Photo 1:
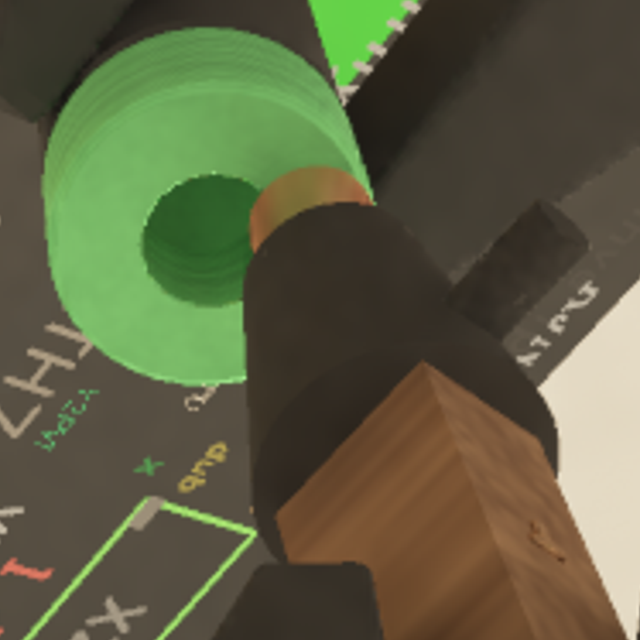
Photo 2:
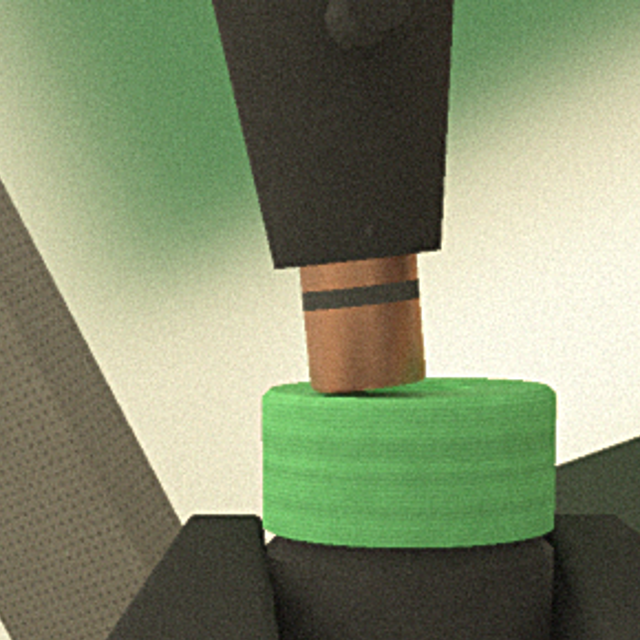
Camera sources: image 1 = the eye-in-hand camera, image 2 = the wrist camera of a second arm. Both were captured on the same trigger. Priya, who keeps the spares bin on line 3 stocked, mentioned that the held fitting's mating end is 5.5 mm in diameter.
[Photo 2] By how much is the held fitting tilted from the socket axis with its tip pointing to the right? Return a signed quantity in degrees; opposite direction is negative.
5.3
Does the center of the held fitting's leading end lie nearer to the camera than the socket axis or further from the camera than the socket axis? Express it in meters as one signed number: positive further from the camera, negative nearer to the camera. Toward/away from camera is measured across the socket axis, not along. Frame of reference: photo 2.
-0.0039
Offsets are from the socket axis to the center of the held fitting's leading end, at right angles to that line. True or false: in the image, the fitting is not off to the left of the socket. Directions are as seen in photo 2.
False
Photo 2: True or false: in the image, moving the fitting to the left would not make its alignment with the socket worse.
False
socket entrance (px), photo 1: [212, 242]
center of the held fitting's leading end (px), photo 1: [309, 220]
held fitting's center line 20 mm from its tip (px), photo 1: [402, 469]
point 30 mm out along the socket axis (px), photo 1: [284, 601]
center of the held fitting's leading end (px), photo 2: [368, 385]
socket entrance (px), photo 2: [407, 386]
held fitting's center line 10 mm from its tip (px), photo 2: [349, 169]
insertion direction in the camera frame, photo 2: [0.02, 0.98, 0.19]
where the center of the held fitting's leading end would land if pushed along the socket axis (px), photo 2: [368, 393]
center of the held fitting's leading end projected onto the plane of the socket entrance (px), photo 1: [308, 216]
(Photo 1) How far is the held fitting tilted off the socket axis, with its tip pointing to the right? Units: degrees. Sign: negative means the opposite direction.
-2.6
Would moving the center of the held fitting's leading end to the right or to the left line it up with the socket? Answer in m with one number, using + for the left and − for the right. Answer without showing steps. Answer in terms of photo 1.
0.0043
